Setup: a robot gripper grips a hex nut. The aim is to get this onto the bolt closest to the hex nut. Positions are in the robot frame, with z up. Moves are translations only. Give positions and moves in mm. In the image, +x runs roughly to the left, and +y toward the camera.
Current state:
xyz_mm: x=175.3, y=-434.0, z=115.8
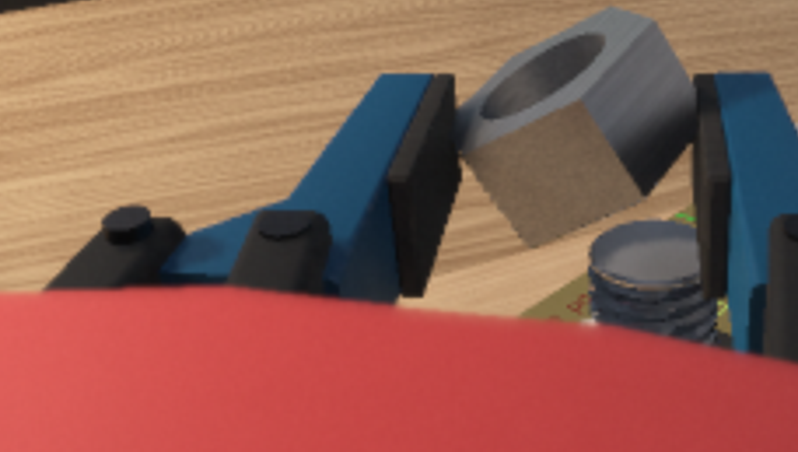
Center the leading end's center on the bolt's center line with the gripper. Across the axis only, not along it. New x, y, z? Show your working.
Now at x=175.3, y=-434.0, z=115.8
Move by x=-6.1, y=5.1, z=0.0
x: 175.3 - 6.1 = 169.2
y: -434.0 + 5.1 = -428.9
z: 115.8 + 0.0 = 115.8
Final answer: x=169.2, y=-428.9, z=115.8

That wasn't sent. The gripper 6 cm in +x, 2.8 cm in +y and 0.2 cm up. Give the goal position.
x=235.3, y=-406.0, z=117.8
